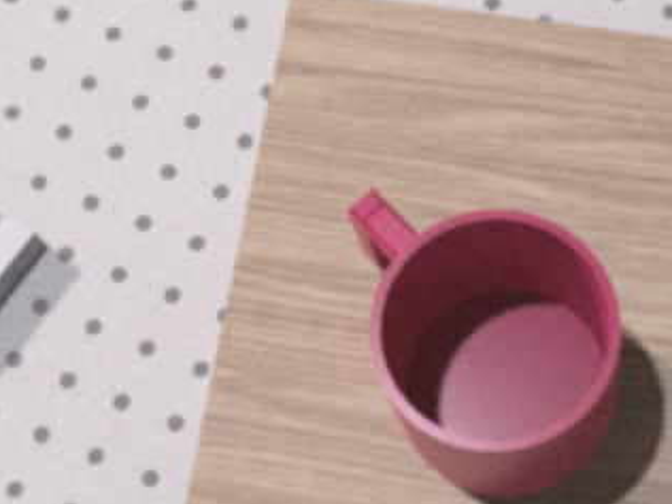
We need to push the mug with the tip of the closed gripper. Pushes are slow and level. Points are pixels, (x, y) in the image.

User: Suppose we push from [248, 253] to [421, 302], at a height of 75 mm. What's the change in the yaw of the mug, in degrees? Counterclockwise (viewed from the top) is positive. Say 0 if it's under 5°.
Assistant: 0
